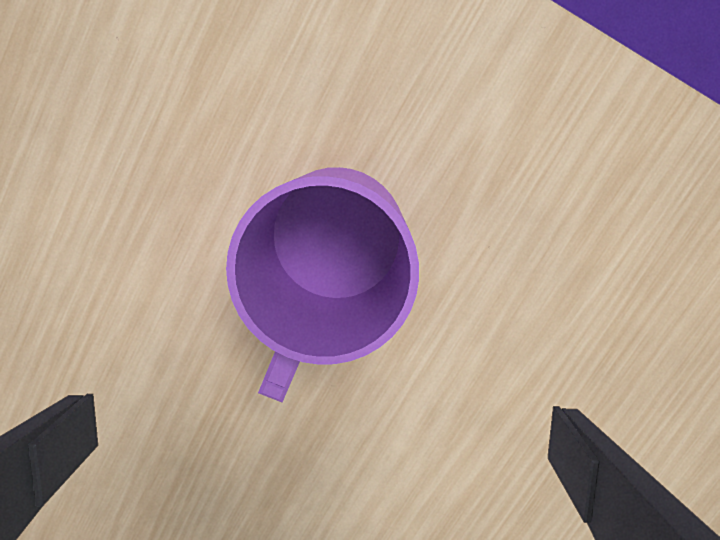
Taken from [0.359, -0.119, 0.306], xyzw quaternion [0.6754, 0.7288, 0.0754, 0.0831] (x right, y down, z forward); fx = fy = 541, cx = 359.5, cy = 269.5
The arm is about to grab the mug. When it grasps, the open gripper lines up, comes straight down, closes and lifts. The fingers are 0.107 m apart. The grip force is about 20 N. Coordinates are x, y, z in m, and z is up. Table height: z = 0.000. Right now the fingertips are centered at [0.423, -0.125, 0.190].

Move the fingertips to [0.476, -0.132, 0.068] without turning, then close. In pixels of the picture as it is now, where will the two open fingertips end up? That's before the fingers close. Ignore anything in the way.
[213, 393] and [437, 399]

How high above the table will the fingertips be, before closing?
0.068 m

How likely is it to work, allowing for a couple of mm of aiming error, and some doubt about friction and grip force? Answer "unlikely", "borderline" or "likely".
borderline
